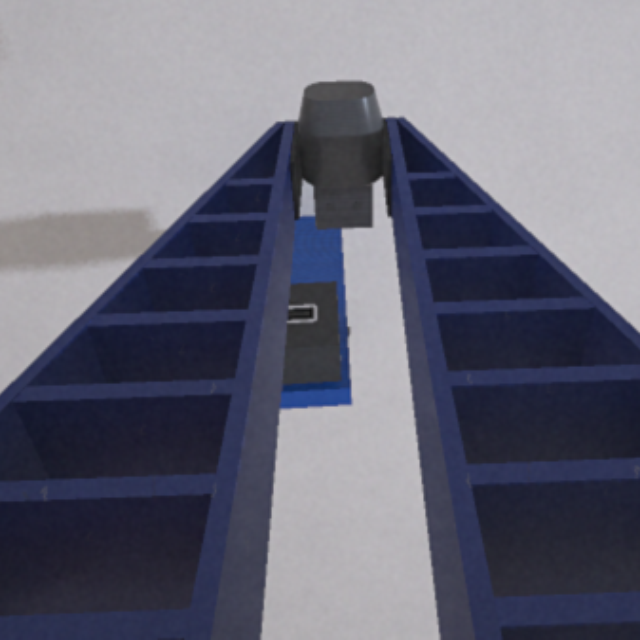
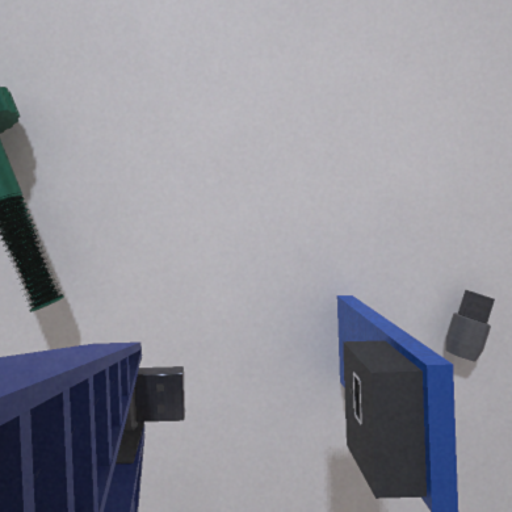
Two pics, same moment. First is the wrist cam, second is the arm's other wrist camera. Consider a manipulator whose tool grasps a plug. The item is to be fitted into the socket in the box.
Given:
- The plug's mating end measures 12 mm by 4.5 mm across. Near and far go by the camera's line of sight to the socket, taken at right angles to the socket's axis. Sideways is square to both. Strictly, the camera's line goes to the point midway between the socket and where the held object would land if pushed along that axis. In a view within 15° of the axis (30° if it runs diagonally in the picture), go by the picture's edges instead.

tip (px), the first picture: (344, 223)
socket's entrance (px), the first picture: (292, 314)
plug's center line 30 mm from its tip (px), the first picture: (339, 91)
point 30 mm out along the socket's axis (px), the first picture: (284, 232)
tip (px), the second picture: (184, 393)
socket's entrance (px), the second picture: (357, 397)
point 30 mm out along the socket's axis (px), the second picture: (262, 400)
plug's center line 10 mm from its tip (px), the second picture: (144, 394)
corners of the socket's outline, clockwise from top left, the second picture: (354, 374), (359, 381), (360, 421), (355, 413)
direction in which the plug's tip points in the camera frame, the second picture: [1.00, -0.03, 0.00]
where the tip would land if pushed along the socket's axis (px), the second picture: (393, 386)
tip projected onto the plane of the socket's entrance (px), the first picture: (351, 389)
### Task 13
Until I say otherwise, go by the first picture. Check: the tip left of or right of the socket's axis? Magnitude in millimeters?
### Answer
right, 14.4 mm
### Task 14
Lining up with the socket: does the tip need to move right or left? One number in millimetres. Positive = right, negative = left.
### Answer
-14.4
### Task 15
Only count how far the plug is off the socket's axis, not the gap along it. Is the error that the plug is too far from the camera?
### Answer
No
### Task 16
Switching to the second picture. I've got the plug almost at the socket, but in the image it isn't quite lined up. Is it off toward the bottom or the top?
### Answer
top
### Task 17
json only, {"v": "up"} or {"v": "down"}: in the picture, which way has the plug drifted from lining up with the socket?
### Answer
{"v": "up"}
